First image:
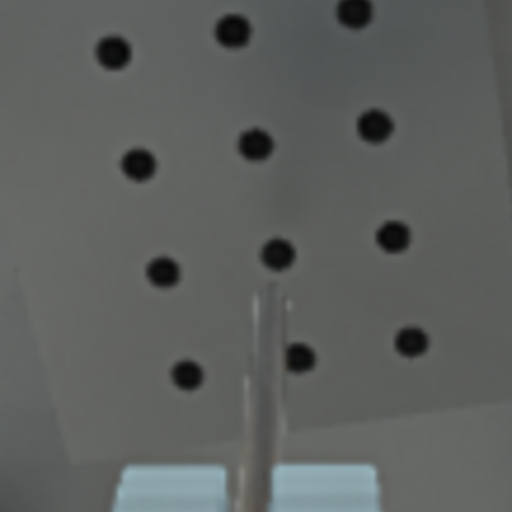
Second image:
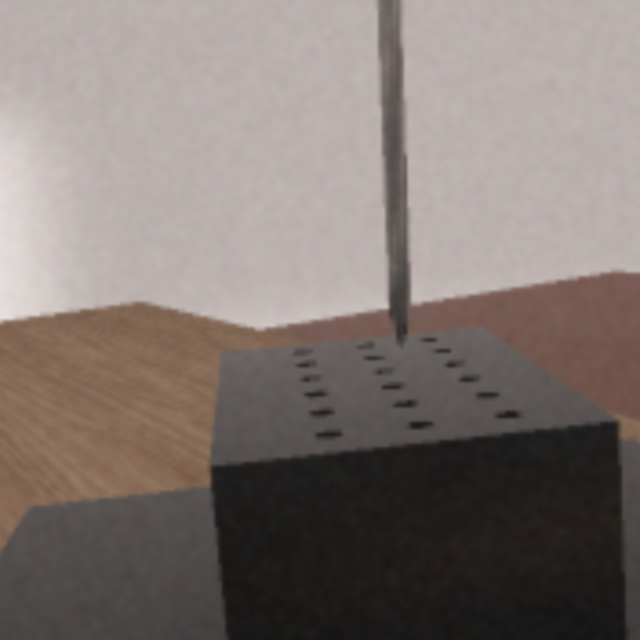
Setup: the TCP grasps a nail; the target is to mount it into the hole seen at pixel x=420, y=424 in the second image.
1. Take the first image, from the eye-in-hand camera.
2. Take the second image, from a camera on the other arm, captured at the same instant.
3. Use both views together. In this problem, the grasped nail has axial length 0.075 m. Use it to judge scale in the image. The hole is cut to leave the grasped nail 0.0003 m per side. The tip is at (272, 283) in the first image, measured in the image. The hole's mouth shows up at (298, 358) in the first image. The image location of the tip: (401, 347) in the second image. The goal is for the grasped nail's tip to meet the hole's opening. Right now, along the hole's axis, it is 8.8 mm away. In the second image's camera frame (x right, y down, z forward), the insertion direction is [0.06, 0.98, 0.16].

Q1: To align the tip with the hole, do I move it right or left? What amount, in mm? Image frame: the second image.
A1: right, 2.0 mm

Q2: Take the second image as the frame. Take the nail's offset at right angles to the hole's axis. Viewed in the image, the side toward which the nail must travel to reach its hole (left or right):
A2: Right

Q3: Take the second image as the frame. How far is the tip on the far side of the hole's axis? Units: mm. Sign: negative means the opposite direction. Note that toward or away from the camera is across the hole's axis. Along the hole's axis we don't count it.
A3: 13.0

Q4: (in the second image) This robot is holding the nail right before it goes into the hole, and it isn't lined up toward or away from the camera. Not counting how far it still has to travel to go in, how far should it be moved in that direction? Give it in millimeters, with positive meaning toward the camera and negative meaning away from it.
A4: +13.0 mm

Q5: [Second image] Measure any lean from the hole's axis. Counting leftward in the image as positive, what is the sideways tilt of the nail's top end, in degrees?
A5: -2°

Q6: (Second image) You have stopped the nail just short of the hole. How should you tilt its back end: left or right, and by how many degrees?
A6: Left, 2°

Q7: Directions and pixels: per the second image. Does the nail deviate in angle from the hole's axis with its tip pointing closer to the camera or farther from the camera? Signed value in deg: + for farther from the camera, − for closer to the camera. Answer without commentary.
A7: 0
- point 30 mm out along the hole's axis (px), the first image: (285, 493)
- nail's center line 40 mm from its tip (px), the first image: (261, 471)
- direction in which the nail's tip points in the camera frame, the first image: [-0.05, -0.52, 0.86]
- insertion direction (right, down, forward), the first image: [-0.01, -0.52, 0.86]
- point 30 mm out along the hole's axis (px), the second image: (405, 210)
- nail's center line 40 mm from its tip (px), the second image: (391, 75)
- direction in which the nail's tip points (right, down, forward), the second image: [0.03, 0.99, 0.16]
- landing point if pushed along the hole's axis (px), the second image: (405, 403)
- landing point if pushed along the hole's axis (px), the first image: (276, 251)
